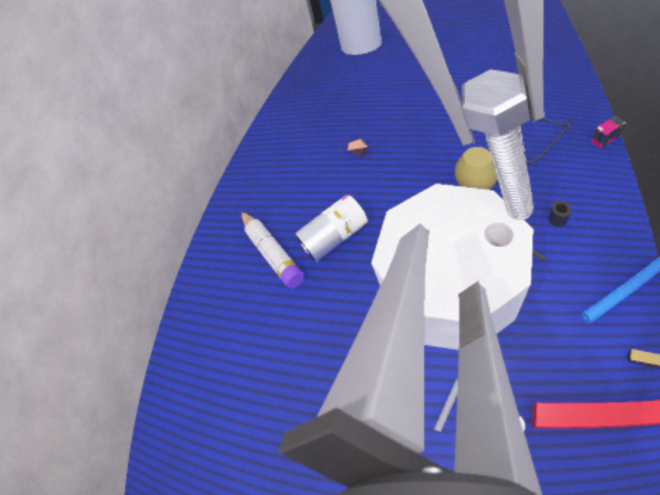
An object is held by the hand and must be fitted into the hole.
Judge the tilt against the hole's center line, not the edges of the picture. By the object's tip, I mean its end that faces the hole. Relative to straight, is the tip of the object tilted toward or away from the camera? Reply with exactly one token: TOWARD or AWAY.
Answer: AWAY
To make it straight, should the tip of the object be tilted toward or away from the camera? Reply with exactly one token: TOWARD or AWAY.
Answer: TOWARD
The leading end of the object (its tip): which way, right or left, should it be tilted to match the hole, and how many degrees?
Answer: Left, 13°
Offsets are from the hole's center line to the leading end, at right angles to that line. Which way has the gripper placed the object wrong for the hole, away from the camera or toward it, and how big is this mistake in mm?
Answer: Away from the camera, 19.5 mm.
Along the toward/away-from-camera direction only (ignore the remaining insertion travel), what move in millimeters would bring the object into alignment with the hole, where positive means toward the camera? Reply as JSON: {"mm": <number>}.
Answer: {"mm": 19.5}
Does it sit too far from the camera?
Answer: Yes.
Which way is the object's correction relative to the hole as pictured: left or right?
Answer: Left
